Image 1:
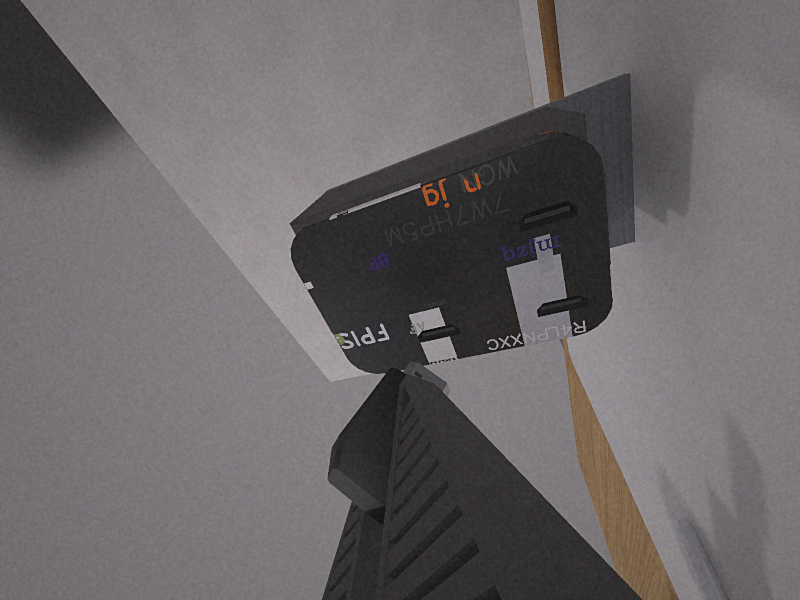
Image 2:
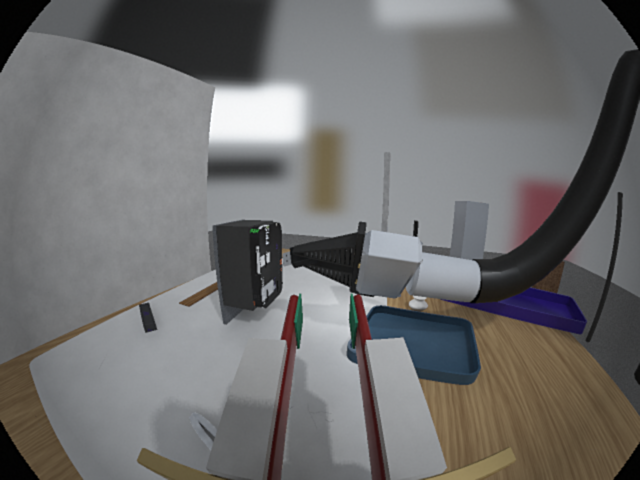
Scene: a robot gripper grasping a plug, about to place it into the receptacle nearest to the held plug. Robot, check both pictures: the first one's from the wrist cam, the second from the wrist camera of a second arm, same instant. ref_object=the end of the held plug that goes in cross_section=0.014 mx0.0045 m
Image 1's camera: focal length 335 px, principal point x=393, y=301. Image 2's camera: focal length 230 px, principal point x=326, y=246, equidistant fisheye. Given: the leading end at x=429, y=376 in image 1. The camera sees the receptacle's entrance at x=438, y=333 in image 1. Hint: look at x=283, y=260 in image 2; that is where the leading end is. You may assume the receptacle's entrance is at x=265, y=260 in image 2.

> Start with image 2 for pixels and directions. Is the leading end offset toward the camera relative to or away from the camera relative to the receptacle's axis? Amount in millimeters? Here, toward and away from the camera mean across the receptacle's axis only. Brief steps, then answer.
Image 2: leading end at x=283, y=260, receptacle at x=265, y=260
Image 1: leading end at x=429, y=376, receptacle at x=438, y=333
Let g be the gap along the axis, d the offset away from image 2's camera, and s the offset downward in image 2
s ≈ -2.1 mm
In image 2 it looks 17.7 mm out along the axis: 0.91 g + 0.41 d = 17.7
In image 1 it looks 12.5 mm out along the axis: 0.61 g - 0.79 d - 0.02 s = 12.5
Solving: g = 19.7 mm, d = -0.6 mm
Final answer: toward, 0.6 mm
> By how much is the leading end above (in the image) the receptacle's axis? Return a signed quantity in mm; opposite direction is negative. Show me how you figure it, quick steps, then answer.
Leading end at x=283, y=260, receptacle at x=265, y=260
Gap along the axis ≈ 19.7 mm
Pushed straight in, it lands at x=265, y=258
Its miss has a component of 2.0 px up in the image
Scale that way ≈ 0.97 px/mm
Offset = 2.0 / 0.97 = 2.1 mm
Final answer: +2.1
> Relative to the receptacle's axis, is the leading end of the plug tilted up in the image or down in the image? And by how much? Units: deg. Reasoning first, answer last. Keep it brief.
Leading end at x=283, y=260
10 mm back along its center line: x=292, y=257
If it were straight, that would be at x=292, y=261
The difference has a component of 3.3 px up in the image
At about 1.01 px/mm, that's 3.3 / 1.01 = 3.3 mm
Its rear end leans asin(3.3 / 10) = 19° that way, so its leading end points down in the image
Final answer: down, 19°
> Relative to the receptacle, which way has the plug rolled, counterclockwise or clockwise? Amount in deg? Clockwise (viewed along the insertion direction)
clockwise, 44°
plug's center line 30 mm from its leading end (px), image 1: x=379, y=461
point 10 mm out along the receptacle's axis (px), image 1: x=437, y=352
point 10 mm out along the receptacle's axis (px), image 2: x=274, y=261
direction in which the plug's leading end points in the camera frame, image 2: [-0.96, 0.26, 0.07]
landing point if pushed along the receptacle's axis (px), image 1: x=431, y=334
